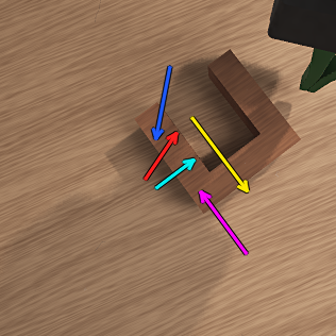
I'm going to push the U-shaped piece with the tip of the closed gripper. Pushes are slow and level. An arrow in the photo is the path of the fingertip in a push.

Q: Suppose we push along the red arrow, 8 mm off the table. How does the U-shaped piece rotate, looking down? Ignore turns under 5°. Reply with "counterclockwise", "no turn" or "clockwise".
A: clockwise
